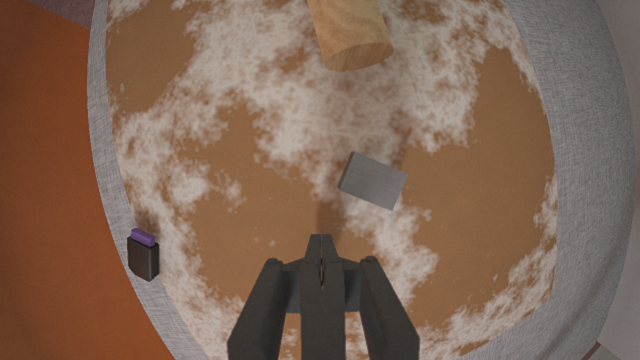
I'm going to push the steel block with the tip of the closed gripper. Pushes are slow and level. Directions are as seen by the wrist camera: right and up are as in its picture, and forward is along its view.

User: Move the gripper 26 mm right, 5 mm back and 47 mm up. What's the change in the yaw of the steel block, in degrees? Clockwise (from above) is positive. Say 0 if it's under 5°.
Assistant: 60
